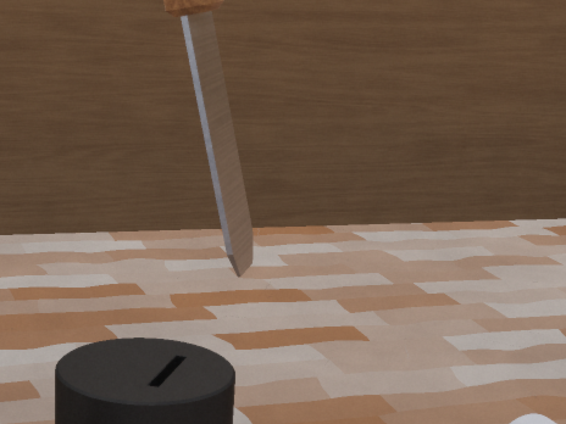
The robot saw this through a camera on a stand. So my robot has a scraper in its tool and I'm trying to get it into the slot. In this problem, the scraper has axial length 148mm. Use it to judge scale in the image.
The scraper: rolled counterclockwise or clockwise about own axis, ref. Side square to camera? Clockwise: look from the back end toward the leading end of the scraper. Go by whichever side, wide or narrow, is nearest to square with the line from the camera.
clockwise
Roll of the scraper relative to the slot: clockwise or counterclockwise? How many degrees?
counterclockwise, 2 degrees
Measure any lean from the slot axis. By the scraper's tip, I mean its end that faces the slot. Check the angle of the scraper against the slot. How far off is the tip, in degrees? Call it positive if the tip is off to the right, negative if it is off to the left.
+14°
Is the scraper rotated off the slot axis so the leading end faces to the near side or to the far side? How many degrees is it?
near side, 4 degrees
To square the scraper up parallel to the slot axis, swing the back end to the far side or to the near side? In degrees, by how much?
near side, 4 degrees
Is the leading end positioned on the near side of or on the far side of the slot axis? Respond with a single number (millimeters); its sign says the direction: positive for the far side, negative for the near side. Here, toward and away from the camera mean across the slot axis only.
-5
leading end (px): [245, 269]
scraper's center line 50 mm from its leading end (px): [213, 101]
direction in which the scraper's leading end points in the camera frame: [0.17, 0.94, 0.30]
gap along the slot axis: 35 mm
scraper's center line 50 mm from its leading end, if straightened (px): [255, 101]
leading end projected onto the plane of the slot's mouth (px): [238, 379]
